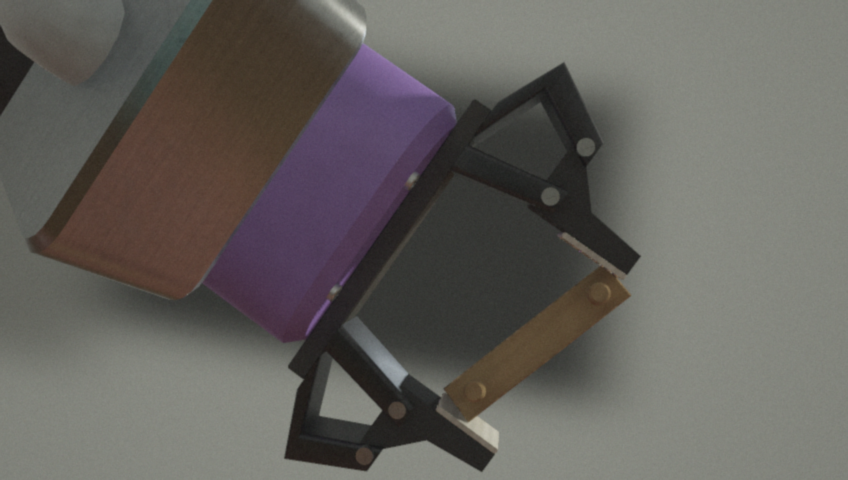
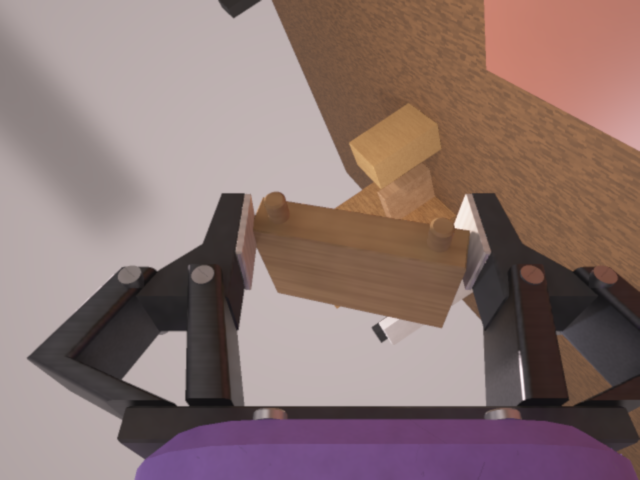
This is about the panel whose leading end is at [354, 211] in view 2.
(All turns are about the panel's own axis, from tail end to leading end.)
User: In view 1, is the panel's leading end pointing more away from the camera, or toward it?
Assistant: Toward
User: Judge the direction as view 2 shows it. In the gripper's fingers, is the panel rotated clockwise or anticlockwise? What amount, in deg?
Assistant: 15.6° clockwise
